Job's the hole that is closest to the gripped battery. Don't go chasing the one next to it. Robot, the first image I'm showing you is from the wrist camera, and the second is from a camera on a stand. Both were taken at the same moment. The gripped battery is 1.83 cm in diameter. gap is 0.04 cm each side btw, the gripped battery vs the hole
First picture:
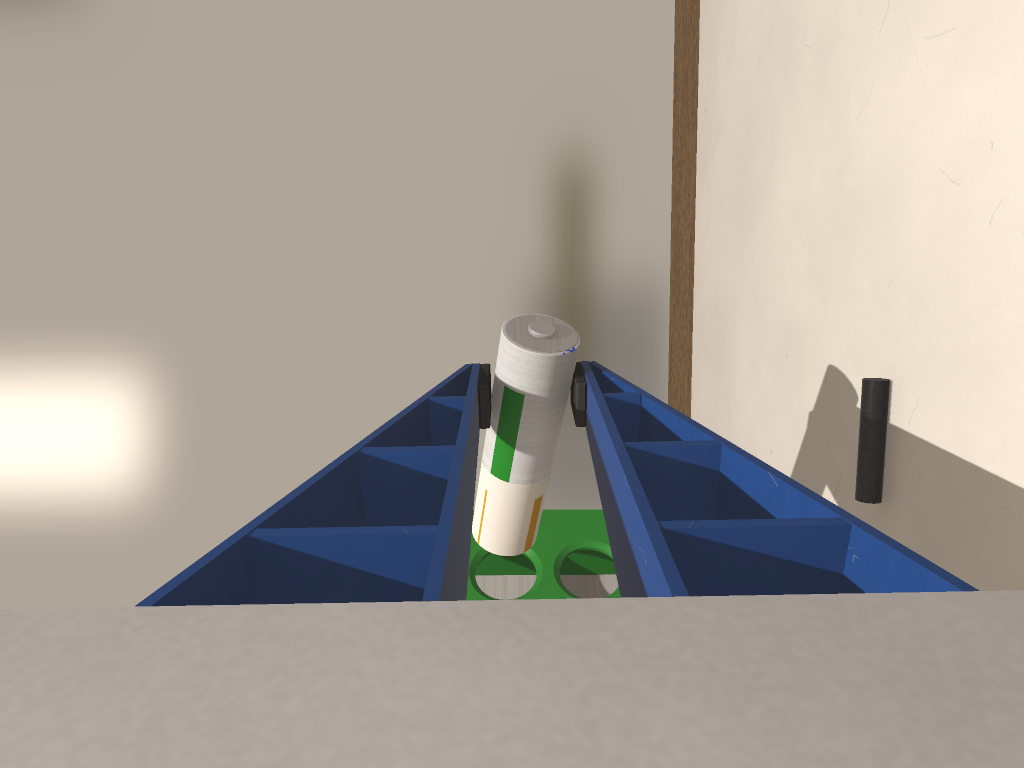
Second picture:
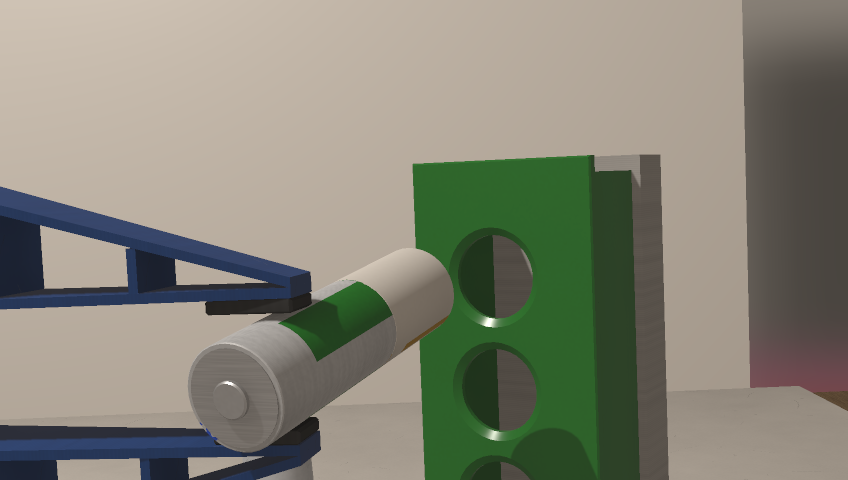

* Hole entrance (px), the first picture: (505, 570)

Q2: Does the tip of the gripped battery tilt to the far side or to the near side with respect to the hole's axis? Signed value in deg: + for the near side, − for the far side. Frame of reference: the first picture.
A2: 5

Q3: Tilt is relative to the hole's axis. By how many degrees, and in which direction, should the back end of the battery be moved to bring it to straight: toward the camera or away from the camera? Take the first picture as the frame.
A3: 5°, toward the camera
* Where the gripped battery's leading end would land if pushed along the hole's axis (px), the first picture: (506, 584)
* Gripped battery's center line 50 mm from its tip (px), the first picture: (531, 386)
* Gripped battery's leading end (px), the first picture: (504, 531)

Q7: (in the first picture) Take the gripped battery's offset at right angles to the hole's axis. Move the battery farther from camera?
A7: Yes
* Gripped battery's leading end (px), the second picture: (414, 290)
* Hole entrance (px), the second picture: (492, 277)
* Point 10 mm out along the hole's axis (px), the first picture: (504, 550)
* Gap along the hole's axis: 25.2 mm
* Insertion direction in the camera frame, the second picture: [0.52, -0.07, 0.85]
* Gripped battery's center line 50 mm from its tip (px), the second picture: (285, 367)
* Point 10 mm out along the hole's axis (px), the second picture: (470, 282)

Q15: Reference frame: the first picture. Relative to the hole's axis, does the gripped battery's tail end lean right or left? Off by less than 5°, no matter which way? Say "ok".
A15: Right
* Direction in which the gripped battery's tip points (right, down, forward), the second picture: [0.43, -0.22, 0.87]
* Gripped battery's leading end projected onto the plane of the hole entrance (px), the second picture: (472, 278)
